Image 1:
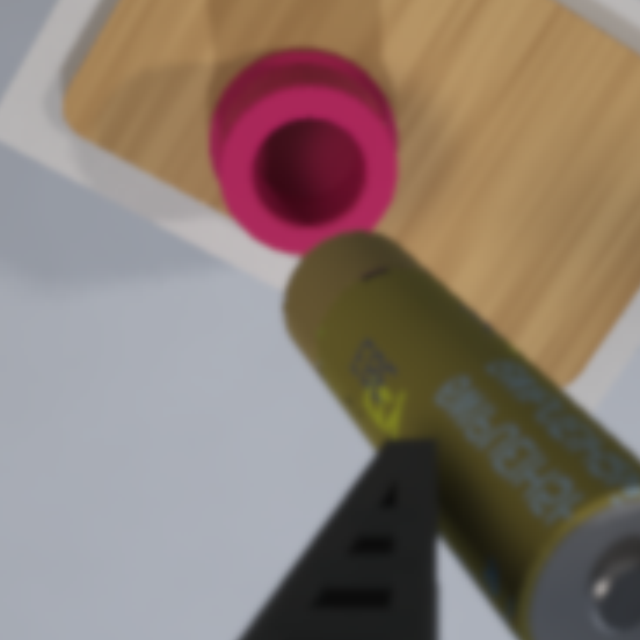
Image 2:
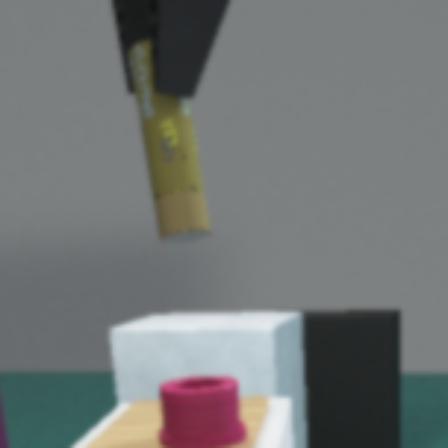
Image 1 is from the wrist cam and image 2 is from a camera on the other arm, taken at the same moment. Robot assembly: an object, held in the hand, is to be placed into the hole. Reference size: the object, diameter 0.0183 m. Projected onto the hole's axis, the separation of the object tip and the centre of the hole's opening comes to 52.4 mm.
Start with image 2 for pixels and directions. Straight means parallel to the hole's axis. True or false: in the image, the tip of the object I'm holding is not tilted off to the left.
True

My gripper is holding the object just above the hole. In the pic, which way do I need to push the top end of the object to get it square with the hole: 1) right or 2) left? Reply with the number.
1

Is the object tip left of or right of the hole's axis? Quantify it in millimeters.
0.3 mm left

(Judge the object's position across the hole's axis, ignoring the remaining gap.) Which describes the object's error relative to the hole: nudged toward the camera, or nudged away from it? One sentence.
It's nudged away from the camera.

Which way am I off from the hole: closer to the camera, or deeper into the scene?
Deeper into the scene.

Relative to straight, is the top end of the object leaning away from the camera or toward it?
It leans 14 degrees away from the camera.

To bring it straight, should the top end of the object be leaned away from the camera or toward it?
Lean it 14 degrees toward the camera.
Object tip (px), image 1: [350, 297]
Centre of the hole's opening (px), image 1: [309, 173]
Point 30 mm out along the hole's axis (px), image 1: [320, 233]
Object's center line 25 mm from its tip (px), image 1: [428, 381]
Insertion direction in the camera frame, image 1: [-0.14, -0.28, 0.95]
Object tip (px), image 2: [185, 237]
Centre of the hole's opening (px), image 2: [198, 382]
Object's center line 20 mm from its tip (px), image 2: [176, 180]
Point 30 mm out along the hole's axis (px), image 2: [191, 301]
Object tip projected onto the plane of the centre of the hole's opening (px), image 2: [197, 381]
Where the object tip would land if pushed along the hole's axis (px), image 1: [324, 176]

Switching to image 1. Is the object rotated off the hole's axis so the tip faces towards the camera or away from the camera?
Towards

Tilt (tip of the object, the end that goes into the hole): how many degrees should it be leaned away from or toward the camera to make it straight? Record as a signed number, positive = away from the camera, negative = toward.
3°
